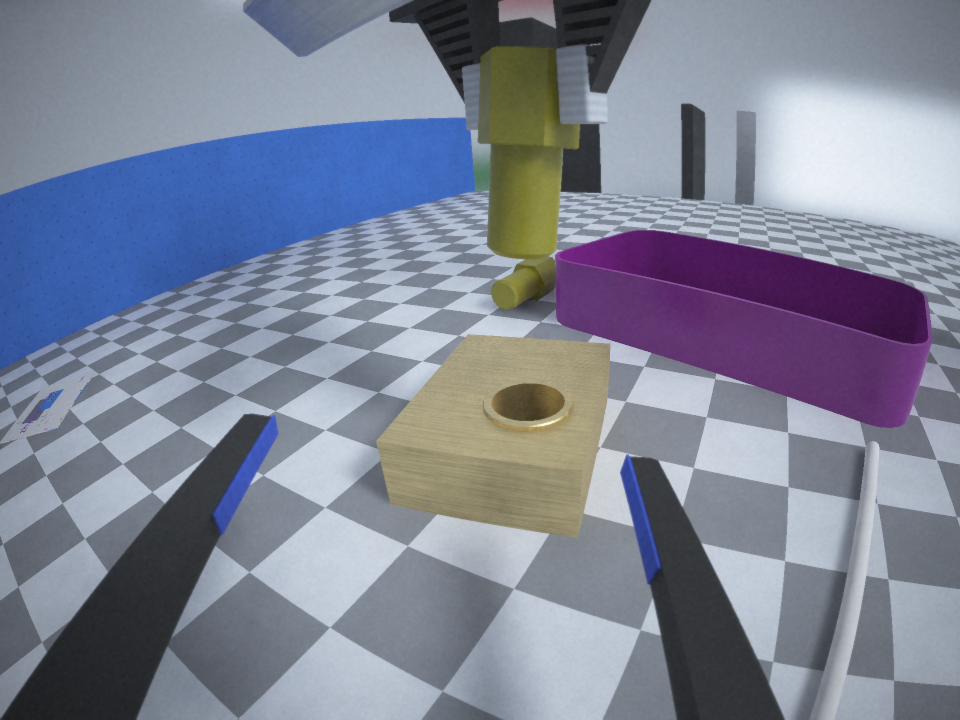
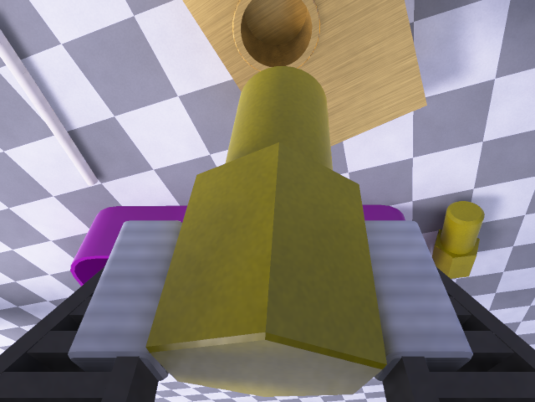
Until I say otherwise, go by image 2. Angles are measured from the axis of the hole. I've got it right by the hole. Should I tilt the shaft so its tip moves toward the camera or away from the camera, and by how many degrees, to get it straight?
Tip away from the camera, 5°
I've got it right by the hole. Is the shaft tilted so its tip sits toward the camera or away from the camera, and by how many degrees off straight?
Tip toward the camera, 5°
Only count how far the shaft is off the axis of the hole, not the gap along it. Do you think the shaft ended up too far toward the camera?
No
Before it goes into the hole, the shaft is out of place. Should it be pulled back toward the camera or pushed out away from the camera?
Pulled back
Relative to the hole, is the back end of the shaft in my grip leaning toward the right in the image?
No
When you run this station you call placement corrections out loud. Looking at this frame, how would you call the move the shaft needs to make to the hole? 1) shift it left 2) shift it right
1
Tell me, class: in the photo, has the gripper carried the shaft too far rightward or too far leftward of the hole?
It has carried it too far rightward.
